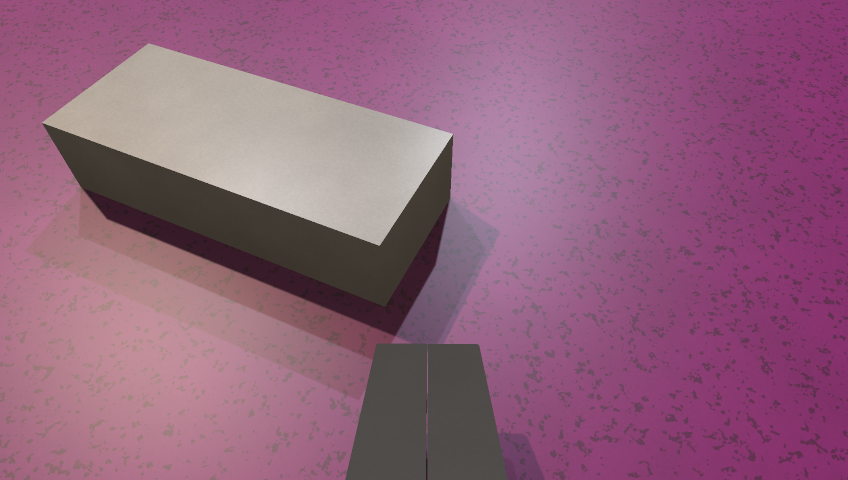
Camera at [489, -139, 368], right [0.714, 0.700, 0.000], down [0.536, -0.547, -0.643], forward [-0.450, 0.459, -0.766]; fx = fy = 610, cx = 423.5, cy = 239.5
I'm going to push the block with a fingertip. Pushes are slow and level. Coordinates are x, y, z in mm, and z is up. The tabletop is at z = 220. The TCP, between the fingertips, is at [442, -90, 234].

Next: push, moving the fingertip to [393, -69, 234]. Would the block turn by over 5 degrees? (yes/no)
yes

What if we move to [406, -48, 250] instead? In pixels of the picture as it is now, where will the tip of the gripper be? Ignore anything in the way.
[439, 173]

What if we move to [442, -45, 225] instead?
[537, 296]

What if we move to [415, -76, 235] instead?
[391, 282]

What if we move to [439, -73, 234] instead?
[463, 333]
